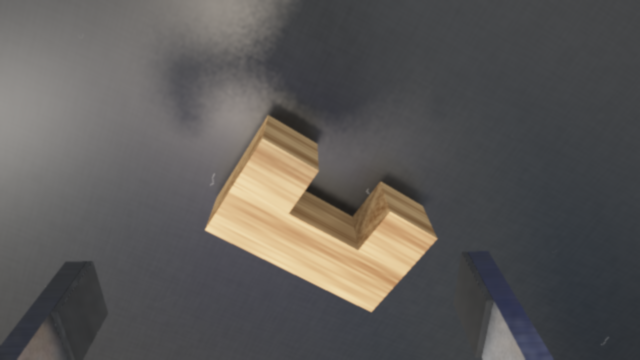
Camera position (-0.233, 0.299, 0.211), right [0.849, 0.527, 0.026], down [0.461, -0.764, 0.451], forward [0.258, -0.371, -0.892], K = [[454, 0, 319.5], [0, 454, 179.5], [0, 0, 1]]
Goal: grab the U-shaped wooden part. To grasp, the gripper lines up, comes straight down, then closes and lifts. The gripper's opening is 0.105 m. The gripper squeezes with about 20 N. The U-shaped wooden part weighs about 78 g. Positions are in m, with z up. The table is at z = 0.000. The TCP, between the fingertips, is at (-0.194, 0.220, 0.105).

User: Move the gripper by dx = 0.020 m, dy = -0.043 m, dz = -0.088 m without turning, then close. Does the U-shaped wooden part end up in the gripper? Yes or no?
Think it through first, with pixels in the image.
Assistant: Open fingertips: (179, 245) and (382, 240)
Their height above the table: 0.016 m
Way in: a finger hits the U-shaped wooden part at (387, 265).
Answer: No

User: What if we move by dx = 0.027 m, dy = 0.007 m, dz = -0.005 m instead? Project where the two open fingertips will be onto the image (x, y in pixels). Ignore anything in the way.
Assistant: (200, 296) and (533, 287)

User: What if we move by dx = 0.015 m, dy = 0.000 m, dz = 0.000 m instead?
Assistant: (149, 306) and (494, 297)

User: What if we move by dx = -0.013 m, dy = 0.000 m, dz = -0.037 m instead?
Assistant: (109, 204) and (400, 198)

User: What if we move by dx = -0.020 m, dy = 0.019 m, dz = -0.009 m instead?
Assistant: (70, 193) and (437, 184)

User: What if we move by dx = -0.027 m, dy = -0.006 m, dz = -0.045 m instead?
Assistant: (75, 189) and (356, 183)

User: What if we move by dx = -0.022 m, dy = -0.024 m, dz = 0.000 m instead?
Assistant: (3, 312) and (351, 303)
